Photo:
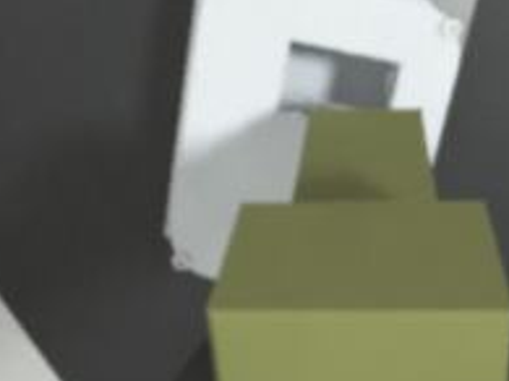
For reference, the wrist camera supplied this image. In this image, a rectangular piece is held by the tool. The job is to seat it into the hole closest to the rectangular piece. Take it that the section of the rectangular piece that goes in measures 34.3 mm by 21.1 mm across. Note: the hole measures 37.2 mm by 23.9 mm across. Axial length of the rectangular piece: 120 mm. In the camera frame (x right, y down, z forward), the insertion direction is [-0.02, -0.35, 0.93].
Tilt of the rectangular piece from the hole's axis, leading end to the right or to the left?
Right

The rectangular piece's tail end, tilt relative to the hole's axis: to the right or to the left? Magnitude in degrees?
2 degrees left

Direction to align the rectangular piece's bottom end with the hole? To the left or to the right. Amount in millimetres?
9 mm left

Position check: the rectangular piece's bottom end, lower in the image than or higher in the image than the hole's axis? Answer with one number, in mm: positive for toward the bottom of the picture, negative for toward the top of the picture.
+12

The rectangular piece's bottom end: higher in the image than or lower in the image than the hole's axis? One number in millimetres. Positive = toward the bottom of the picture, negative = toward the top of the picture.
+12

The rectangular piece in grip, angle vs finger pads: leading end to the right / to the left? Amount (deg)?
1 degree right

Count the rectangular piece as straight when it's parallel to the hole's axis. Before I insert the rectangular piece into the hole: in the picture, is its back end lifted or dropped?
Dropped

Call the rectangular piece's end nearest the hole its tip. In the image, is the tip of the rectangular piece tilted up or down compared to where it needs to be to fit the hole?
up

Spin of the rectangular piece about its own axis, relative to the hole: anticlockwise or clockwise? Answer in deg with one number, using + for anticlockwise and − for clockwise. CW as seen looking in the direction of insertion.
+13

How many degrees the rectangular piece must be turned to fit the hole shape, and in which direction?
13° clockwise

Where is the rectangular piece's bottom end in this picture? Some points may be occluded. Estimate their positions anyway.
[366, 137]

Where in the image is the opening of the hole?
[338, 87]

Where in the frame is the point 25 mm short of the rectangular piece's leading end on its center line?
[365, 173]

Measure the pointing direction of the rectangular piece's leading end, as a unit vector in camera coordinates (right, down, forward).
[0.02, -0.47, 0.88]

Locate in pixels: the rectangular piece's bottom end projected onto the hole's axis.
[337, 100]

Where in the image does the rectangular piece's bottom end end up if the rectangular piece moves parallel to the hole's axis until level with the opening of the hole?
[364, 122]
